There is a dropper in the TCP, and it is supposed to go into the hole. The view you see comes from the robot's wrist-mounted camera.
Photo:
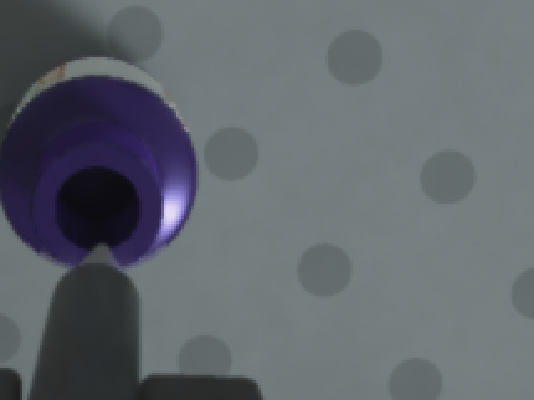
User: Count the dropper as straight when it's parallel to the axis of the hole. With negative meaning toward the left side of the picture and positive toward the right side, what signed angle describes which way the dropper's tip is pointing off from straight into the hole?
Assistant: +2°

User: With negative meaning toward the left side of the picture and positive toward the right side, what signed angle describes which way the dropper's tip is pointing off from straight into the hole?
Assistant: +2°

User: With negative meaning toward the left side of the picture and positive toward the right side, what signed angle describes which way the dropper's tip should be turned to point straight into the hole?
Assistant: -2°

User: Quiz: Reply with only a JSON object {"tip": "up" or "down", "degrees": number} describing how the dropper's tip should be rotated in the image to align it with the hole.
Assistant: {"tip": "down", "degrees": 2}

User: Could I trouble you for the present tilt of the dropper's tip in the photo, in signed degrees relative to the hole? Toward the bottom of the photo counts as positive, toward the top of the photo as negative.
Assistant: -2°

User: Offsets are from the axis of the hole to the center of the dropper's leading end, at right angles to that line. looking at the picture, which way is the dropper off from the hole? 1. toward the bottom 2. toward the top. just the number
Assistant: 2

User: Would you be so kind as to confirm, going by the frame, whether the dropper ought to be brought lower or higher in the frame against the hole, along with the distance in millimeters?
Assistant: Lower, 1.0 mm
